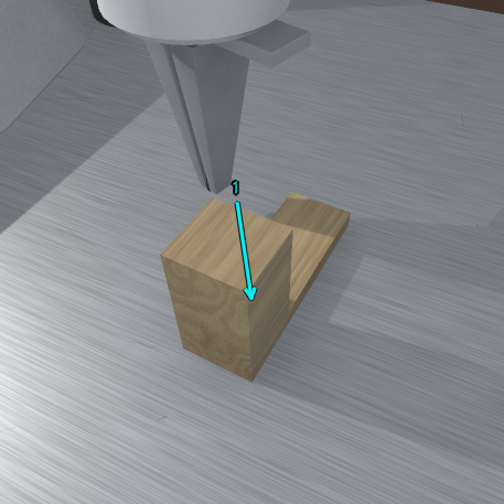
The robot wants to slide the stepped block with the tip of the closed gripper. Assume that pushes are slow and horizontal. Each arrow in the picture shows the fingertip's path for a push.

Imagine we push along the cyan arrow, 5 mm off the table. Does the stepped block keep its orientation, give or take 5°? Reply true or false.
false
